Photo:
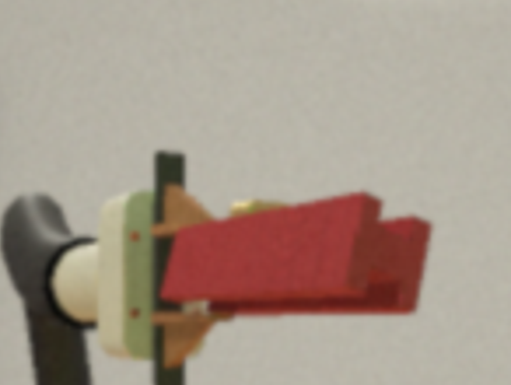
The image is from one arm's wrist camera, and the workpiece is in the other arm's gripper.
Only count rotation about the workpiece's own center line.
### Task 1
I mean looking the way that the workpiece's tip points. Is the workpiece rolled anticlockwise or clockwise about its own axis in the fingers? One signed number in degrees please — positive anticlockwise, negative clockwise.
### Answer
15
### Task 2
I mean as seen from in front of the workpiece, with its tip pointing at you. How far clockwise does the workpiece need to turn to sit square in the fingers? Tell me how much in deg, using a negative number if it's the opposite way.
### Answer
-15
